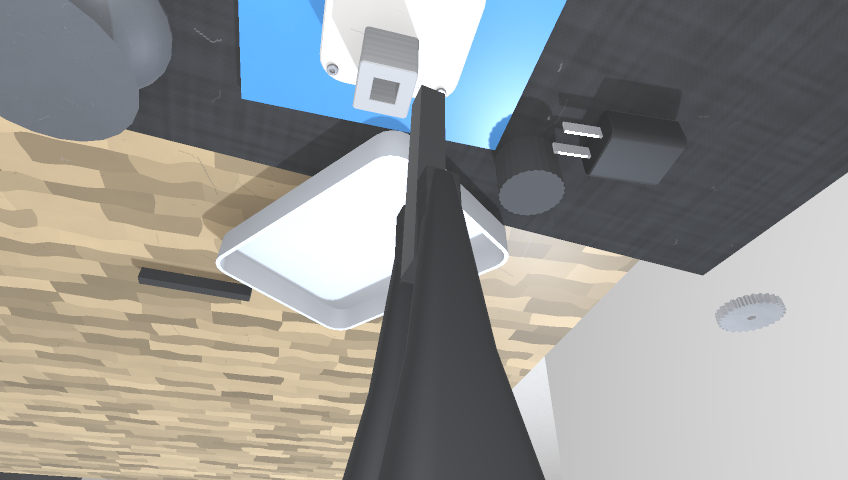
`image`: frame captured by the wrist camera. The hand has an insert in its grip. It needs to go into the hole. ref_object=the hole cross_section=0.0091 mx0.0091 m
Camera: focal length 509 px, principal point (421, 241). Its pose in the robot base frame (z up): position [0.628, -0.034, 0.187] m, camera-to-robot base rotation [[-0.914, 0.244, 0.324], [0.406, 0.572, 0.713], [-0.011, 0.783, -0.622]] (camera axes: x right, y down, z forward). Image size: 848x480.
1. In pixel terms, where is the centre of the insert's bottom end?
(428, 99)
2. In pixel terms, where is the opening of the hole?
(384, 91)
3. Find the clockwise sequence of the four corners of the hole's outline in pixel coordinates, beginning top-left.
(373, 77), (399, 83), (394, 104), (369, 99)
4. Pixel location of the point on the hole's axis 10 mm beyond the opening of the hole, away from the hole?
(382, 109)
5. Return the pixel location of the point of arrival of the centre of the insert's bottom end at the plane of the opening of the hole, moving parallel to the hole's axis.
(428, 81)
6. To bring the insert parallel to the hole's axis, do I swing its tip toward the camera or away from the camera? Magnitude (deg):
toward, 3 deg
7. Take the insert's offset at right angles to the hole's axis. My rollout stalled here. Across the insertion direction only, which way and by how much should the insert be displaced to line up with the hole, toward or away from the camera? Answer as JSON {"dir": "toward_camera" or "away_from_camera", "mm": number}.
{"dir": "away_from_camera", "mm": 5.1}
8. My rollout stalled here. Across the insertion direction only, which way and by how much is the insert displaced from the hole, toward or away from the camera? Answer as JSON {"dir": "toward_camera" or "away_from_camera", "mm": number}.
{"dir": "toward_camera", "mm": 5.1}
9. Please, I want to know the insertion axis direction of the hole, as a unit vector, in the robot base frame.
[0.00, 0.00, -1.00]
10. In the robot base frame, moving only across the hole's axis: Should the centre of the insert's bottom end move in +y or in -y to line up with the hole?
-y
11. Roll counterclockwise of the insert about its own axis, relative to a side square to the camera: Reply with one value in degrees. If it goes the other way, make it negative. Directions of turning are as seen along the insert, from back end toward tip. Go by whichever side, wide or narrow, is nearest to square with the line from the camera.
-22
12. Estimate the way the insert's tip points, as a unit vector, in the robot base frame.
[0.01, 0.05, -1.00]
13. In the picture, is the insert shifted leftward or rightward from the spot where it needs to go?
It's shifted rightward.
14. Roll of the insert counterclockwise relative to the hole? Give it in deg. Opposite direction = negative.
-9
